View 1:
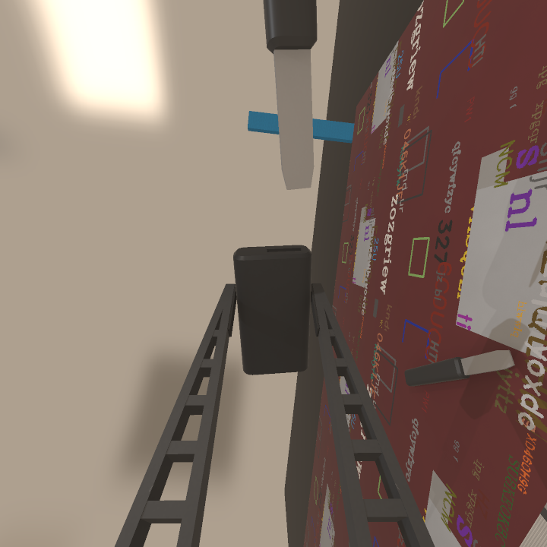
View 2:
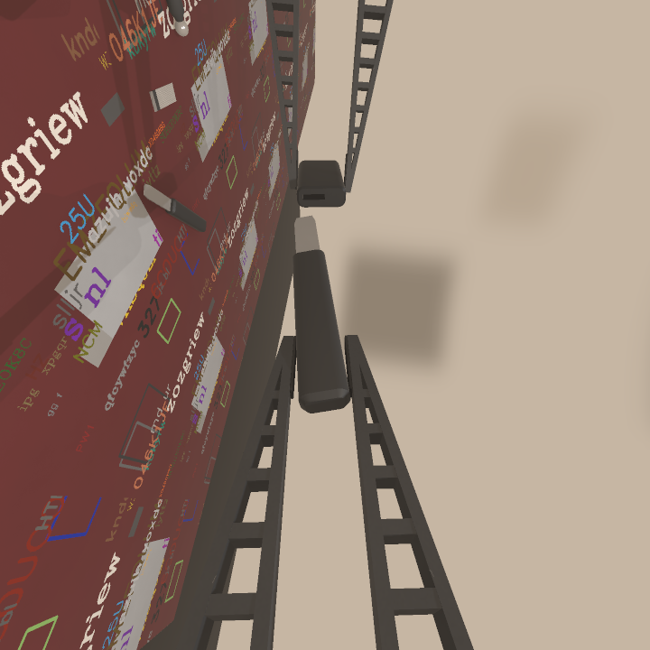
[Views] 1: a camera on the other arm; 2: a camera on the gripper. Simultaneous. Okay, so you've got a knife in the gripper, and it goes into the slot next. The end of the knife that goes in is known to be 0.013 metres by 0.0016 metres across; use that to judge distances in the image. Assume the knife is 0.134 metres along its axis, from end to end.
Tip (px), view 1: (298, 188)
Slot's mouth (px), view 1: (284, 249)
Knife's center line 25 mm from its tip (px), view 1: (295, 120)
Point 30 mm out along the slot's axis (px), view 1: (283, 176)
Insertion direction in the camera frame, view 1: [0.02, 0.92, 0.38]
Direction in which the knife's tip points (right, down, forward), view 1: [0.08, 0.94, 0.34]
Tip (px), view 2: (304, 217)
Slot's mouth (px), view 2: (314, 197)
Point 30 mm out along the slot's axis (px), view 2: (314, 215)
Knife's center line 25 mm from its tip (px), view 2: (306, 237)
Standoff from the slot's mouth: 25 mm
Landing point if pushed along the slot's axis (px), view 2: (304, 202)
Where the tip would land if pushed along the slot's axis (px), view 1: (298, 246)

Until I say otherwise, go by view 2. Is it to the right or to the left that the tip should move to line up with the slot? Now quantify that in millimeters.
6 mm right

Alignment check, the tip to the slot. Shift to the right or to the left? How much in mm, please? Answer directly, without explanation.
6 mm right

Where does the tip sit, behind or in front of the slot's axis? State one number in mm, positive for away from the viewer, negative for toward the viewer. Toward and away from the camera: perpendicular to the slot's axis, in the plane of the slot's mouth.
4

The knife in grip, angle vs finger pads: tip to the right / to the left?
Left

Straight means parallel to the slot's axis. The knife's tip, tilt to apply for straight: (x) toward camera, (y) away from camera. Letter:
y

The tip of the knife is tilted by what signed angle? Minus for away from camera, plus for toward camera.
+2.5°

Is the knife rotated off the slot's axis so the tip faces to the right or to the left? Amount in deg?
3.4° left

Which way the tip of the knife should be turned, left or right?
It should be turned to the right.

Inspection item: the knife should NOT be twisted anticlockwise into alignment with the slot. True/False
True

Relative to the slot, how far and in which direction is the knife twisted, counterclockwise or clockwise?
It's twisted 7.9° counterclockwise.

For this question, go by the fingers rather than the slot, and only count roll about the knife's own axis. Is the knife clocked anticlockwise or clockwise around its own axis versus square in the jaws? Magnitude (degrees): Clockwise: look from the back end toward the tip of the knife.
7.8° anticlockwise

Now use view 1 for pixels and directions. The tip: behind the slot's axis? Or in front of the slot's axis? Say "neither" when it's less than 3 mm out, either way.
Behind

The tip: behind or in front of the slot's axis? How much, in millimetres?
4 mm behind
